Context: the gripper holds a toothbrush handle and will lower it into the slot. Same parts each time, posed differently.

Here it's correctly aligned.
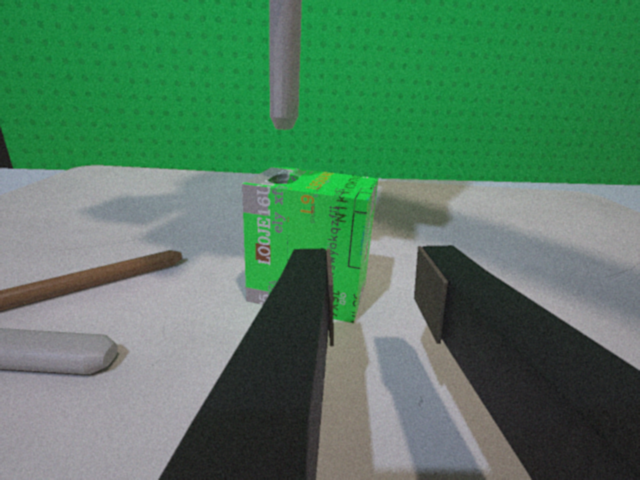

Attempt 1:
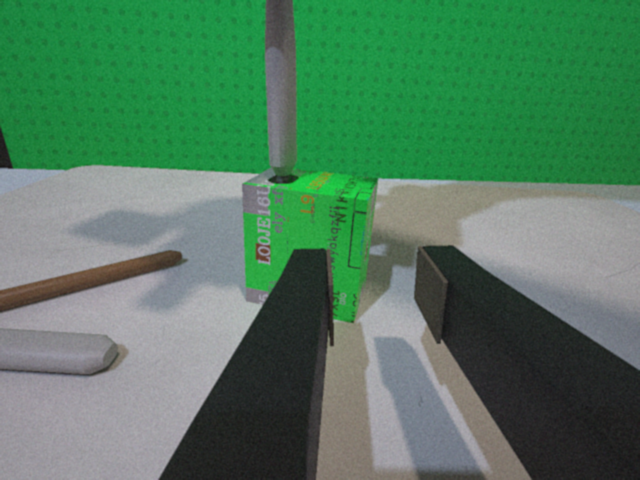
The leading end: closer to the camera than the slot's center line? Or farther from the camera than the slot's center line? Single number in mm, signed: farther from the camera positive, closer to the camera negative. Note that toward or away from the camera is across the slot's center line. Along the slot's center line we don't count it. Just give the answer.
+2
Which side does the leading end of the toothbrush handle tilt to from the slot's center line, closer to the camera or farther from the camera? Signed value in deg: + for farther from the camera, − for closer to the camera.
+2
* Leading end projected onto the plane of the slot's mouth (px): (283, 177)
